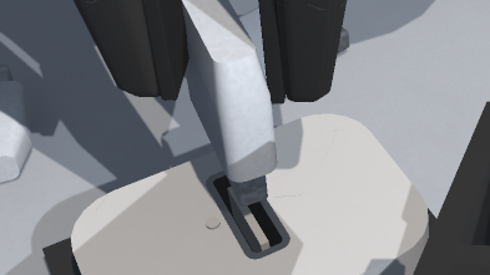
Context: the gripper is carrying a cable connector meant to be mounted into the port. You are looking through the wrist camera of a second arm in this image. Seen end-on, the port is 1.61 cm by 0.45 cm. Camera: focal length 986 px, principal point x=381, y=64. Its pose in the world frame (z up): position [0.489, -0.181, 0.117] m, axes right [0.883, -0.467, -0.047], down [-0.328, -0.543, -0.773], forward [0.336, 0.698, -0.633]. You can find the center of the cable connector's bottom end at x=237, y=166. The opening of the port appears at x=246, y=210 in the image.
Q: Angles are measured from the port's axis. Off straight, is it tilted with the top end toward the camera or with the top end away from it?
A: Top toward
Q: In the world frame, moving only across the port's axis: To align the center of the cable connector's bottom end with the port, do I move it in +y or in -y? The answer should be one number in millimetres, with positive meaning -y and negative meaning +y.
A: 5.3
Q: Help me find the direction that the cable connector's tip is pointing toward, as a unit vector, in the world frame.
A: [-0.03, 0.05, -1.00]
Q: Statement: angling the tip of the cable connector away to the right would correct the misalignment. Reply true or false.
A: true
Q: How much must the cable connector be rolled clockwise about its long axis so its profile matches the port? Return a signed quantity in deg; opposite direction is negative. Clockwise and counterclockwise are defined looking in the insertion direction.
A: -4
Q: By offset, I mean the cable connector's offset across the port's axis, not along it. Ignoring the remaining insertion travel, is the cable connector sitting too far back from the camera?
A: Yes.
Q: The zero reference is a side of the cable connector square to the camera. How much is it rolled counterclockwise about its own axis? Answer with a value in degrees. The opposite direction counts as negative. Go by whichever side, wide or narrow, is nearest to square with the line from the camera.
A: 13
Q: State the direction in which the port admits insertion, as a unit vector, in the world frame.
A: [0.00, 0.00, -1.00]
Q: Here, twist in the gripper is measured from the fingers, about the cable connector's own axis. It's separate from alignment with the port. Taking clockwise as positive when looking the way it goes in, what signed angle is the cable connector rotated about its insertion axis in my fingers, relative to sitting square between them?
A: -28°
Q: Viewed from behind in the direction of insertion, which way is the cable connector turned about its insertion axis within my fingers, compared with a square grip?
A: Anticlockwise
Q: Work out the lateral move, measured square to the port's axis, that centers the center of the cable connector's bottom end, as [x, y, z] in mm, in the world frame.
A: [-1.2, -5.3, 0.0]
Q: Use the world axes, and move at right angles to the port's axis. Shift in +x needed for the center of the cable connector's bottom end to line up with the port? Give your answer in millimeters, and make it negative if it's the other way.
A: -1.2
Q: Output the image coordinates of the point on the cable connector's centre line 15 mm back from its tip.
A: x=226, y=89
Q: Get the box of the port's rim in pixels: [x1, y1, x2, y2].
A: [211, 169, 284, 254]
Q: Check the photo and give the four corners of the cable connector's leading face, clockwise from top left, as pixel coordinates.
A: x=207, y=135, x=233, y=127, x=269, y=199, x=241, y=208
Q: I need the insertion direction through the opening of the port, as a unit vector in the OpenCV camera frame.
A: [0.05, 0.77, 0.63]
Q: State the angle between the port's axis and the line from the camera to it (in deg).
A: 43
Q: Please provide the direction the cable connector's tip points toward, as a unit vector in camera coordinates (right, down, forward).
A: [0.00, 0.76, 0.66]
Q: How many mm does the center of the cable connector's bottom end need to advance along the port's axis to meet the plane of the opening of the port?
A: 3.6 mm
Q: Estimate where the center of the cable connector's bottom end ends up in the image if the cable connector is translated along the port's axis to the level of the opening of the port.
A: x=240, y=183
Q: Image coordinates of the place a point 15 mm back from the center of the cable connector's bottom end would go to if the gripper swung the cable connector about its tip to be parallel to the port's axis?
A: x=221, y=86
